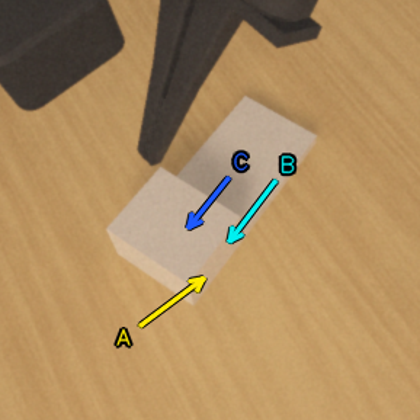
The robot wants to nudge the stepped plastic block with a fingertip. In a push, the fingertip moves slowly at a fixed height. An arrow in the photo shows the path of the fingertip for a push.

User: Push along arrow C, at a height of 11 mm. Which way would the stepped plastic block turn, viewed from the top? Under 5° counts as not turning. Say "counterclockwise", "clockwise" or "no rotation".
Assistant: no rotation
